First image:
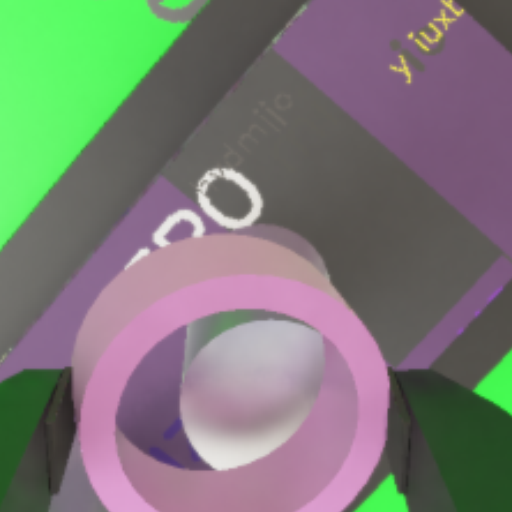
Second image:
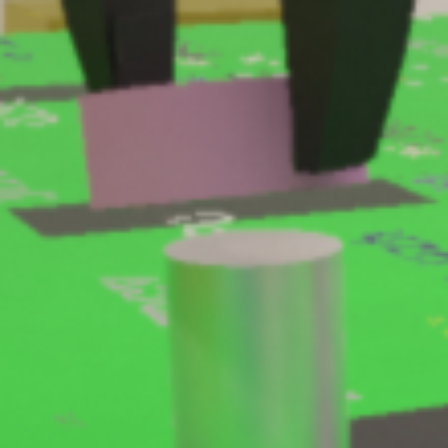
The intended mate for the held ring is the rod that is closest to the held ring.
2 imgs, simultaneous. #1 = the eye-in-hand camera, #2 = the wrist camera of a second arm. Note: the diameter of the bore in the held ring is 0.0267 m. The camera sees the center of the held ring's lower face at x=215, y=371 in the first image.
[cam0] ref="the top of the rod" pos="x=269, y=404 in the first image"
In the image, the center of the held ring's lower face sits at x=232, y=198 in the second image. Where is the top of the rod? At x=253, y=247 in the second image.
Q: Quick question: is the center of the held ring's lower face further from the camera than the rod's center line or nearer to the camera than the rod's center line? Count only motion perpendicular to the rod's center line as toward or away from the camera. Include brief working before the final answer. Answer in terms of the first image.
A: The first image: leading end at x=215, y=371, rod at x=269, y=404
The second image: leading end at x=232, y=198, rod at x=253, y=247
Let g be the gap along the axis, d the offset away from the first image's camera, and s the offset to the right in the first image
s ≈ -6.5 mm
In the first image it looks -4.4 mm out along the axis: 0.4 g + 0.92 d + 0.05 s = -4.4
In the second image it looks 6.2 mm out along the axis: 0.98 g + 0.13 d + 0.16 s = 6.2
Solving: g = 8.5 mm, d = -8.1 mm
=> nearer
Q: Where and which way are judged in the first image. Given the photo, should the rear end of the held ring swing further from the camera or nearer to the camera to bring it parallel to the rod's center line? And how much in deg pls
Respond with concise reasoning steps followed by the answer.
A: Leading end at x=215, y=371
10 mm back along its center line: x=231, y=408
If it were straight, that would be at x=214, y=405
The difference has a component of 4.4 px further from the camera
At about 8.36 px/mm, that's 4.4 / 8.36 = 0.5 mm
Its rear end leans asin(0.5 / 10) = 3° that way, so its leading end points nearer to the camera
=> nearer, 3°
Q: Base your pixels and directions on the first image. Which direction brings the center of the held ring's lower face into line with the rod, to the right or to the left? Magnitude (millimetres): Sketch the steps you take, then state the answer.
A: Leading end at x=215, y=371, rod at x=269, y=404
Gap along the axis ≈ 8.5 mm
Pushed straight on, it lands at x=216, y=346
Its miss has a component of 52.2 px to the left
Scale that way ≈ 7.98 px/mm
Offset = 52.2 / 7.98 = 6.5 mm
=> right, 6.5 mm
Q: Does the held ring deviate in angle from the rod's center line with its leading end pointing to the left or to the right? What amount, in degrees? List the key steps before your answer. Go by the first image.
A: Leading end at x=215, y=371
10 mm back along its center line: x=231, y=408
If it were straight, that would be at x=214, y=405
The difference has a component of 17.3 px to the right
At about 9.12 px/mm, that's 17.3 / 9.12 = 1.9 mm
Its rear end leans asin(1.9 / 10) = 11° that way, so its leading end points to the left
=> left, 11°
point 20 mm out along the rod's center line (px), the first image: x=275, y=475
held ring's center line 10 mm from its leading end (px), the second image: x=223, y=118
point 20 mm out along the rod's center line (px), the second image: x=248, y=95
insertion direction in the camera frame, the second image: [-0.02, 0.97, 0.23]
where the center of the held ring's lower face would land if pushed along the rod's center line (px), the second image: x=235, y=264
